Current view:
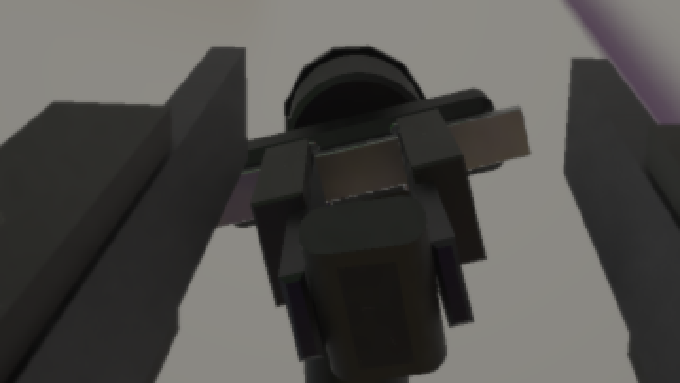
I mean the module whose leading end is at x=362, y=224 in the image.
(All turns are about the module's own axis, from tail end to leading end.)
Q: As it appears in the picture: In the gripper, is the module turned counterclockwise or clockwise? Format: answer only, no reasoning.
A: Clockwise
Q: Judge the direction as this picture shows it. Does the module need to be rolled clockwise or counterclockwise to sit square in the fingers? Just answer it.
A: Counterclockwise
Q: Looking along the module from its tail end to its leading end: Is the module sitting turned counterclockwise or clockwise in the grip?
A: Counterclockwise
